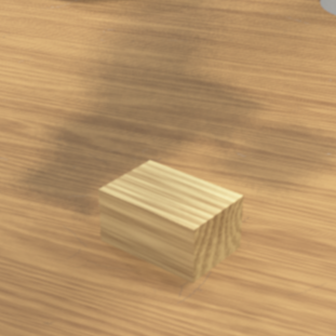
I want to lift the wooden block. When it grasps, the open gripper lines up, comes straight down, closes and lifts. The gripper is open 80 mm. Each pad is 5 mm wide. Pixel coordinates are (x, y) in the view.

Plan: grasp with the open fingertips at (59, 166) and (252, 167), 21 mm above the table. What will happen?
It slips out as the fingers close.
